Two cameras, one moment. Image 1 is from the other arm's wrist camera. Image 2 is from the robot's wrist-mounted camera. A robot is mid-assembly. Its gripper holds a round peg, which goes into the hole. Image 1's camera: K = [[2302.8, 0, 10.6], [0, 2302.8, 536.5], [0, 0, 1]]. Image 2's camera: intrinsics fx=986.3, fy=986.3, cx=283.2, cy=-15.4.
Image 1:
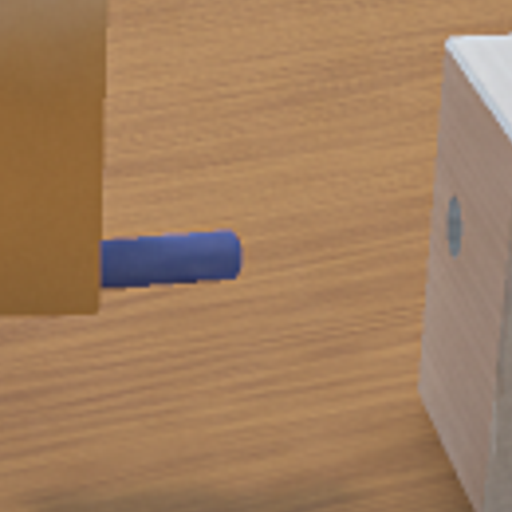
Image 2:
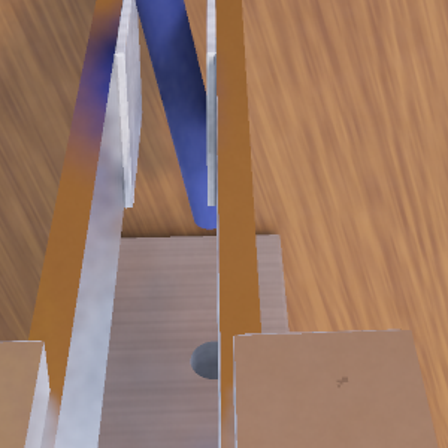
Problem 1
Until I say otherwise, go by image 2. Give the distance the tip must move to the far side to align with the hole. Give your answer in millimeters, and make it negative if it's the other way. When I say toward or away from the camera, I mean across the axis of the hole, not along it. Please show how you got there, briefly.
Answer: Image 2: tip at (214, 216), hole at (214, 359)
Image 1: tip at (235, 254), hole at (454, 226)
Let g be the gap along the axis, d the offset away from image 2's camera, and s the offset to the right in image 2
s ≈ 0.0 mm
In image 2 it looks 21.1 mm out along the axis: 0.67 g + 0.74 d = 21.1
In image 1 it looks 28.2 mm out along the axis: 0.97 g + 0.1 d + 0.22 s = 28.2
Solving: g = 28.8 mm, d = 2.4 mm
=> -2.4

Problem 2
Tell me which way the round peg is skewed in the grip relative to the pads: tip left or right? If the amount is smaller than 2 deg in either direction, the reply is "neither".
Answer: right

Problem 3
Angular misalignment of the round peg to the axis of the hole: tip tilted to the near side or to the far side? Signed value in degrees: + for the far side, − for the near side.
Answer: 3

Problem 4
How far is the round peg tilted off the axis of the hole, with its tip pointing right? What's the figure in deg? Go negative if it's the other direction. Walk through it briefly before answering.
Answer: Tip at (214, 216)
30 mm back along its center line: (175, 61)
If it were straight, that would be at (214, 52)
The difference has a component of 38.8 px left
At about 7.04 px/mm, that's 38.8 / 7.04 = 5.5 mm
Its back end leans asin(5.5 / 30) = 11° that way, so its tip points right
=> 11
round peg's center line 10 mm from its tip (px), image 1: (162, 260)
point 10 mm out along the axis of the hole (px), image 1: (378, 230)
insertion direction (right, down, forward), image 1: [1.00, -0.05, 0.04]
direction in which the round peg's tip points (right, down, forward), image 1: [0.97, -0.10, 0.23]
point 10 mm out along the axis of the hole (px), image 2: (214, 316)
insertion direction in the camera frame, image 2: [-0.03, 0.89, 0.46]
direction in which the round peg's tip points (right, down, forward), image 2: [0.15, 0.85, 0.51]
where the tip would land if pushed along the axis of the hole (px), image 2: (214, 348)
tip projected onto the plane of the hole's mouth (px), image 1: (452, 244)
